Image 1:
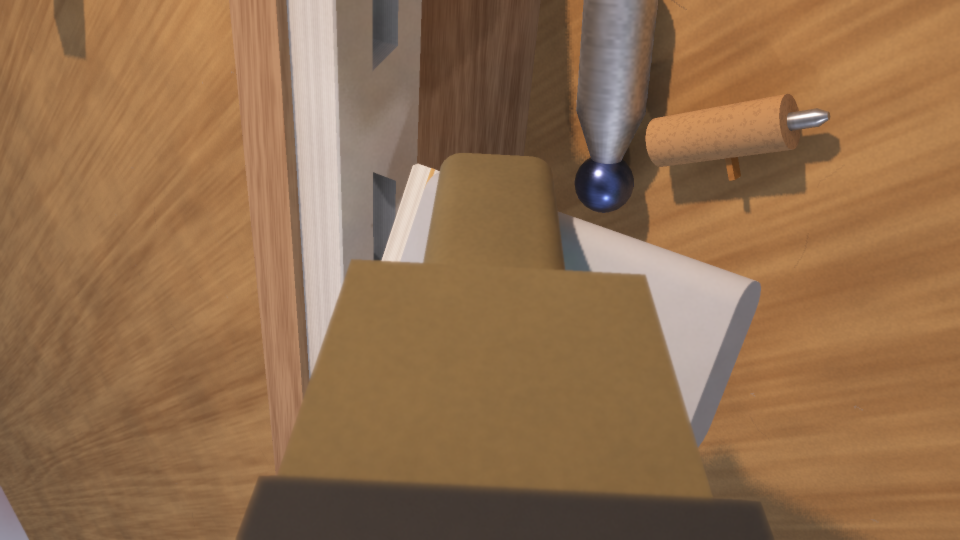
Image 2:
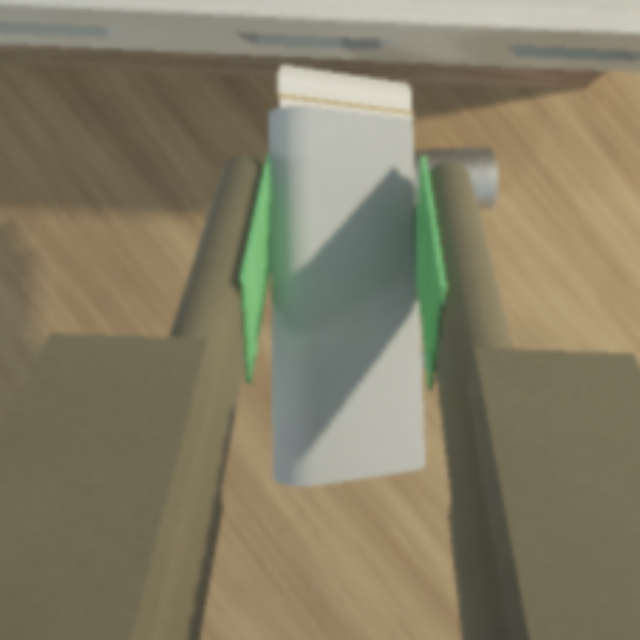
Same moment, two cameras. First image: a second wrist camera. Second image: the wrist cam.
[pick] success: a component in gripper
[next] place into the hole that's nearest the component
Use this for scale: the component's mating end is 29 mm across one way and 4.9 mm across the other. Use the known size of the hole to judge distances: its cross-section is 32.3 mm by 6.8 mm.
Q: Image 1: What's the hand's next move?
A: Tilt the component's rear end 2.1 degrees down in the image and 2.7 degrees away from the camera, pivoting on its tip. Twist it 27.3 degrees counterclockwise, as seen from its rear end. Shift the component 2 mm down in the image and 6 mm away from the camera. Then push it straight in.
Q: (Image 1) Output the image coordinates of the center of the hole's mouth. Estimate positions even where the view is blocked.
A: [384, 234]
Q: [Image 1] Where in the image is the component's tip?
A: [399, 229]
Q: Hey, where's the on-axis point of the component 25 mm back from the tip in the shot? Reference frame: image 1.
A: [488, 267]
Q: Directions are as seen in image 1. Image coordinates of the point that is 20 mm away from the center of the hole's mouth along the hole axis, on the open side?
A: [449, 266]
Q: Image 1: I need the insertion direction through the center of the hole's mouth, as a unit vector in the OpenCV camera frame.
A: [-0.76, -0.38, 0.53]
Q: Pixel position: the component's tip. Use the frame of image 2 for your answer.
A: [341, 79]
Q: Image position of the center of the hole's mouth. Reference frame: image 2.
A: [314, 41]
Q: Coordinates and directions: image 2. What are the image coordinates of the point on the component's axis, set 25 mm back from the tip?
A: [344, 206]
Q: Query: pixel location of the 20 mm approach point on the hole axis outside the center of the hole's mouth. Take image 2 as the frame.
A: [310, 140]
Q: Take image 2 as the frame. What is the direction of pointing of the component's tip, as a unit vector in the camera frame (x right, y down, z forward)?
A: [-0.02, -0.99, 0.13]
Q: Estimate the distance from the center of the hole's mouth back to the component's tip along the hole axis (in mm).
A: 8
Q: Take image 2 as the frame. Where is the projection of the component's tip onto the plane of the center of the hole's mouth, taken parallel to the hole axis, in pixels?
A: [343, 37]
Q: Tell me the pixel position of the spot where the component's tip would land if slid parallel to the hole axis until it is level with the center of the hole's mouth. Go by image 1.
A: [372, 216]
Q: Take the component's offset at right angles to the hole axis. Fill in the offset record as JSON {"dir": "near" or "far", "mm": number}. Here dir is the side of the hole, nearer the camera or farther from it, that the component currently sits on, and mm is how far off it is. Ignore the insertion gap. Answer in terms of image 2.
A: {"dir": "near", "mm": 3}
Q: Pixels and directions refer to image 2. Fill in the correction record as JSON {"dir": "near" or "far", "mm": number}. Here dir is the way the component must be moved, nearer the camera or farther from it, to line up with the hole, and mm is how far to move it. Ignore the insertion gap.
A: {"dir": "far", "mm": 3}
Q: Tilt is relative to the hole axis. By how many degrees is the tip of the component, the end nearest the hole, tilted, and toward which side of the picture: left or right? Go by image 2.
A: 3.3° to the left
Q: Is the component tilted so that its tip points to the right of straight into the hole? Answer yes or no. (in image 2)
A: no
